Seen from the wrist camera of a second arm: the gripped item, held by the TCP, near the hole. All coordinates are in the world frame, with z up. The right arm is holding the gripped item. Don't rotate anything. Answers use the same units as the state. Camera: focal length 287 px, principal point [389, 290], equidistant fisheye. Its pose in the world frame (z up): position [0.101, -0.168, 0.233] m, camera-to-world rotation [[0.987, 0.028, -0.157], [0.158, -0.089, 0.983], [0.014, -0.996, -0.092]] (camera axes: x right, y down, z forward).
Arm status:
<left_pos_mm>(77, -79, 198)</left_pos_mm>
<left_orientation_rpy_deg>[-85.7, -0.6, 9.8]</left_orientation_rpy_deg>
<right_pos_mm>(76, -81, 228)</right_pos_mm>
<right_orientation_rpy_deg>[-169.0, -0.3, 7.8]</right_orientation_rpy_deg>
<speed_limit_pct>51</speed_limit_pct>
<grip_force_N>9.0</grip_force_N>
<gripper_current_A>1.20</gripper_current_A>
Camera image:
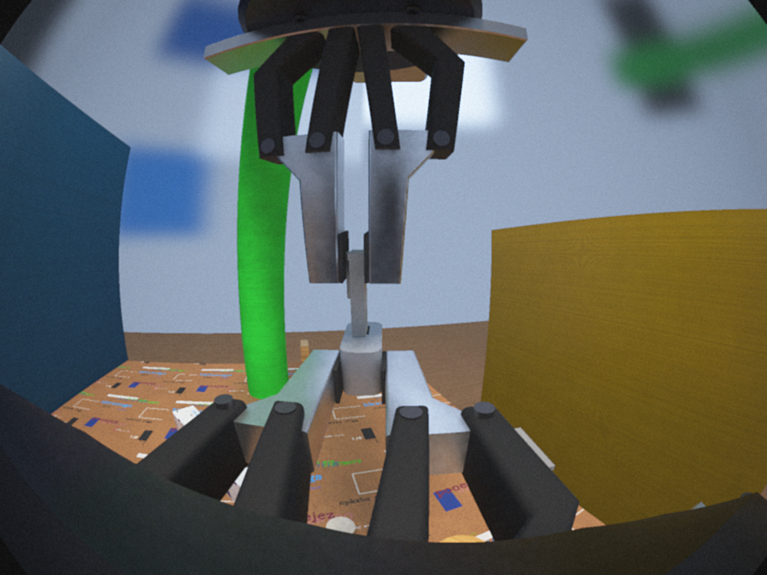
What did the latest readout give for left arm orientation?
[-85.7, -0.6, 9.8]
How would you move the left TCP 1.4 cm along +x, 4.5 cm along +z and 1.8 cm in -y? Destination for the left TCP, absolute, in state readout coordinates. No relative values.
(91, -97, 243)
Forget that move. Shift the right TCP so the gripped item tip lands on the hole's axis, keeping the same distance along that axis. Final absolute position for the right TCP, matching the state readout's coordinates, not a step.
(76, -78, 228)
